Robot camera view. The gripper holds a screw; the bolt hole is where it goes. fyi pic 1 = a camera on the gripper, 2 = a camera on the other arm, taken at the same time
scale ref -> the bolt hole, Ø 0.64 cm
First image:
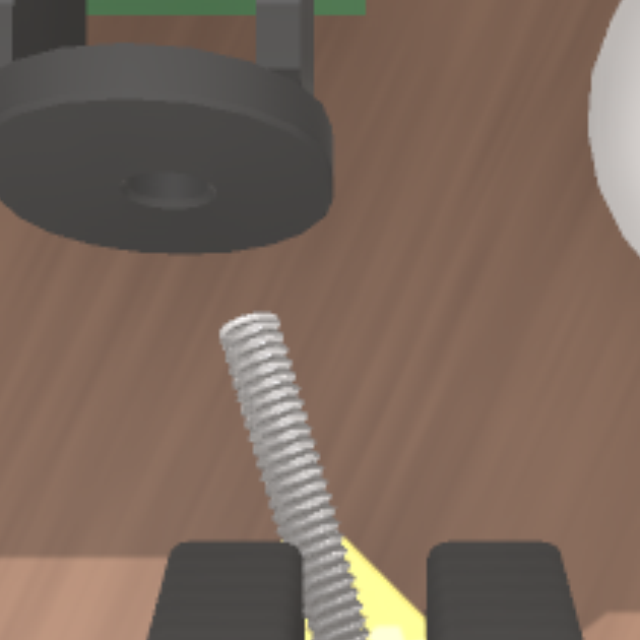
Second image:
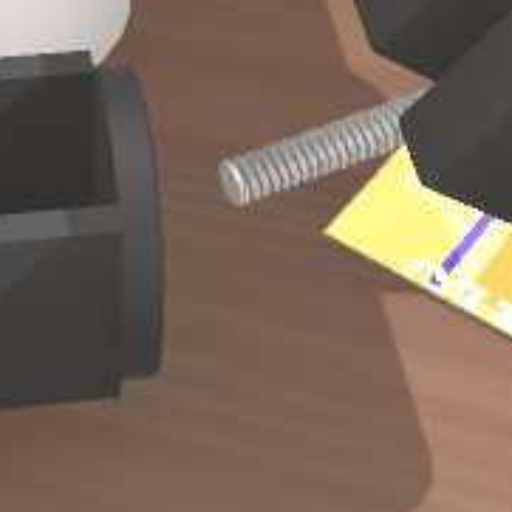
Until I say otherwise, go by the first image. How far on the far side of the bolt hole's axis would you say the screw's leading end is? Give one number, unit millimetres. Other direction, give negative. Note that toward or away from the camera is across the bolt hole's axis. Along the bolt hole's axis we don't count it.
2

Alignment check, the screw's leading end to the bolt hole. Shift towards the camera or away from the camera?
towards

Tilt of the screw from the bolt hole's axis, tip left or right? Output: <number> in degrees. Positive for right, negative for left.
-16.2

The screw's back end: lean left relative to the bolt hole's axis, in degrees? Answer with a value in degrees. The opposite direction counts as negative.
-16.2

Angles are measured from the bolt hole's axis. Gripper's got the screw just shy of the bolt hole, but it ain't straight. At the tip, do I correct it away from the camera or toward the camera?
Toward

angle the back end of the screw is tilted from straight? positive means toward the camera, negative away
+4.7°
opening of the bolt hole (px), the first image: (168, 191)
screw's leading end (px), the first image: (247, 324)
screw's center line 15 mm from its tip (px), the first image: (301, 506)
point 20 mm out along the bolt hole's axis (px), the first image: (165, 449)
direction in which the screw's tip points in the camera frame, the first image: [-0.29, -0.95, 0.11]
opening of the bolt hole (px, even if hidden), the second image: (141, 222)
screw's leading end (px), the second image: (229, 184)
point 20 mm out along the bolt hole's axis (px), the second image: (347, 202)
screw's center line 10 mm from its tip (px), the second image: (318, 152)
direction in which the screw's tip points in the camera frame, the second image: [-0.91, 0.33, -0.26]
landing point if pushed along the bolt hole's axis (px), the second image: (132, 193)
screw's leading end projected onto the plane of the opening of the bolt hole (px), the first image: (248, 202)

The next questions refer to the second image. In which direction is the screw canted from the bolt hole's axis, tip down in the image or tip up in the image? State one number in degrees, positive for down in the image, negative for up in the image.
14.2

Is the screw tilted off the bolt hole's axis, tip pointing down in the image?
yes
